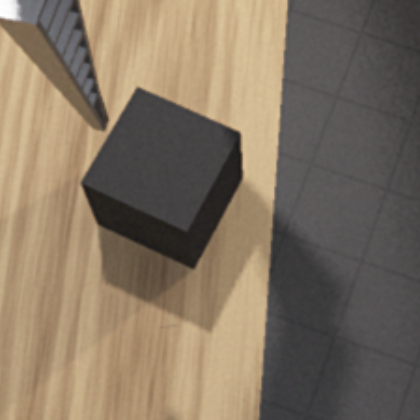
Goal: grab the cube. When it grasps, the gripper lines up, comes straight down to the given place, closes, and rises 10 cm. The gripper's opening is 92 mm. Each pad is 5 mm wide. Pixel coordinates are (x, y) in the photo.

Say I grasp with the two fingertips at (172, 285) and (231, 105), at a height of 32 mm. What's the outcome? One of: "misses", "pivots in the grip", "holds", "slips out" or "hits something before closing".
holds
